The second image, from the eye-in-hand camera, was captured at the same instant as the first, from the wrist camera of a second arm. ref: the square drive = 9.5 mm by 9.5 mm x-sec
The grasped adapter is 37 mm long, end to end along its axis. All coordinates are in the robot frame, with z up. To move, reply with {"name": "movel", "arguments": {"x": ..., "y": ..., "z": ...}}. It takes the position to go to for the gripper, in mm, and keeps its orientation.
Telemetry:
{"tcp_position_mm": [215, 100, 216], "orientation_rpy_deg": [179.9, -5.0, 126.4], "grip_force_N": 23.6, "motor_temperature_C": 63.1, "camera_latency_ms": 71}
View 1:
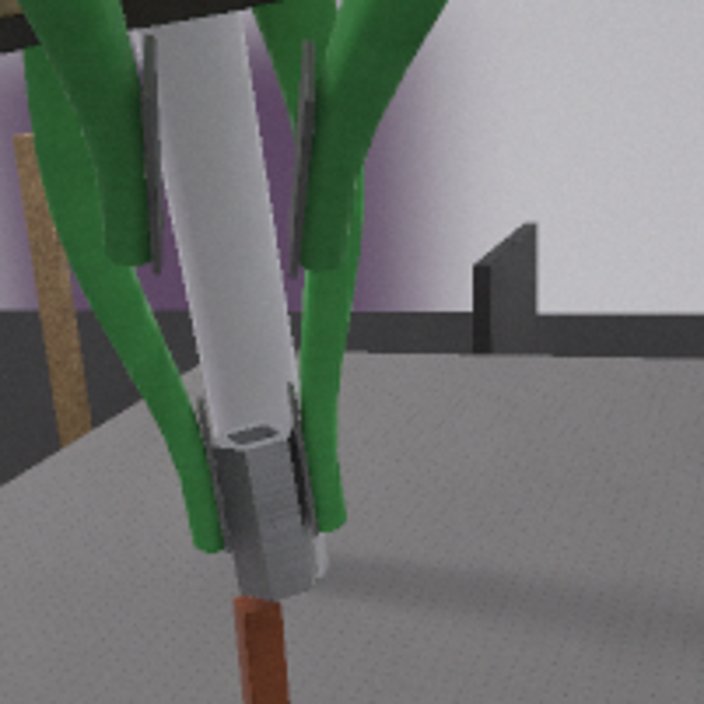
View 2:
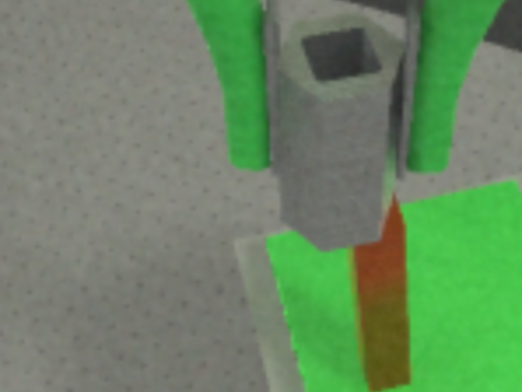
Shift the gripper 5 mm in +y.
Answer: {"name": "movel", "arguments": {"x": 215, "y": 105, "z": 216}}
